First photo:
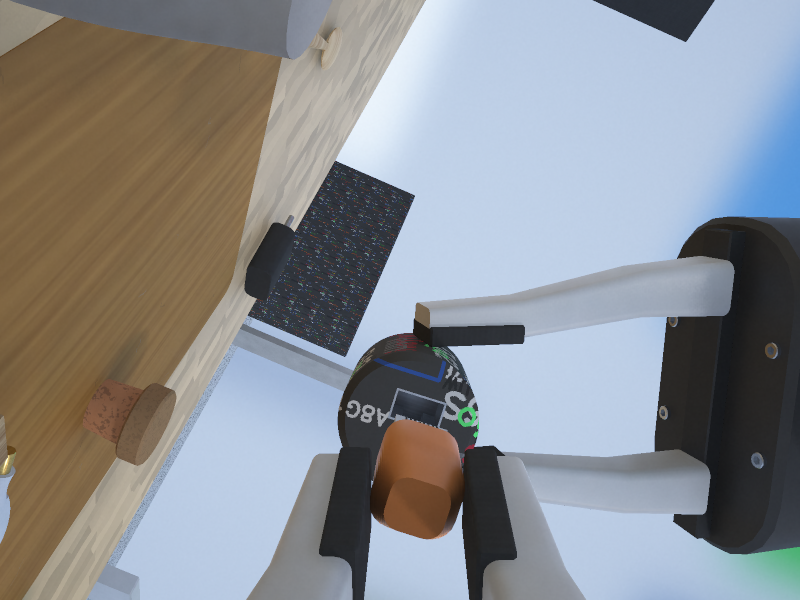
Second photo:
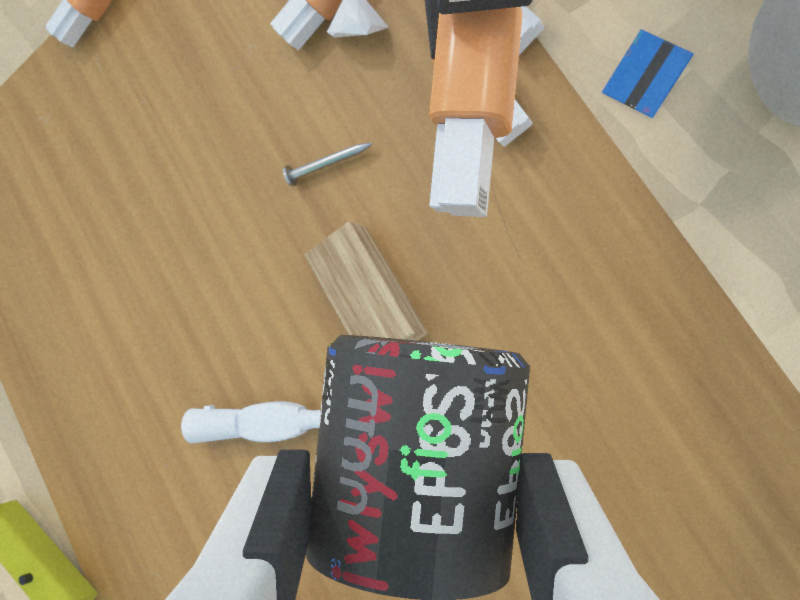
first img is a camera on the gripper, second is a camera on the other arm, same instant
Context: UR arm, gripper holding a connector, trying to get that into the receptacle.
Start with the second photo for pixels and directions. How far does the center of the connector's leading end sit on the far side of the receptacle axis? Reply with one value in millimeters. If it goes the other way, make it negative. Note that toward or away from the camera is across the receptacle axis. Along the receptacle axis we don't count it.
0.1
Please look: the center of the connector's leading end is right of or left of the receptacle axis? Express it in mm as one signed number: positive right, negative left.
0.1
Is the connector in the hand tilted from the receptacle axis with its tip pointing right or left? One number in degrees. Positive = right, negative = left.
0.2
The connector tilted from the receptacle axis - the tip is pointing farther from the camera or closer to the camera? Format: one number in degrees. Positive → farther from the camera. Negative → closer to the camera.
-0.2
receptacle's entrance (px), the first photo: x=417, y=410
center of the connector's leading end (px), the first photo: x=417, y=435
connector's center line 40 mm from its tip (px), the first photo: x=417, y=502
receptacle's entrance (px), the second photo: x=449, y=346
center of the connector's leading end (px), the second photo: x=462, y=211
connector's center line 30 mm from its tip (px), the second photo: x=478, y=43
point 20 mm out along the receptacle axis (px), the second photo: x=460, y=233
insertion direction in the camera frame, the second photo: [-0.10, 0.99, -0.03]
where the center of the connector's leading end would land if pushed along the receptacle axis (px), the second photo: x=449, y=346
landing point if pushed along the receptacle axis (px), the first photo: x=416, y=410
